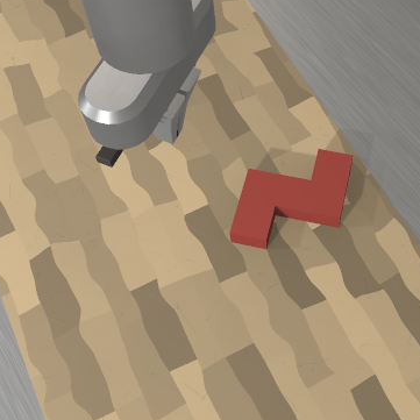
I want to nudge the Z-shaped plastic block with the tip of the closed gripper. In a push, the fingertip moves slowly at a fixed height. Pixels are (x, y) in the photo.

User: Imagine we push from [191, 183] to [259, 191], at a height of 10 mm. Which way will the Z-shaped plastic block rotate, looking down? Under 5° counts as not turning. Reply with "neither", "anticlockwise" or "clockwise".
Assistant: neither

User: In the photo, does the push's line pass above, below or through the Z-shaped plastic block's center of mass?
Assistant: Through it

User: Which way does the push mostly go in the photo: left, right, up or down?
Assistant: right
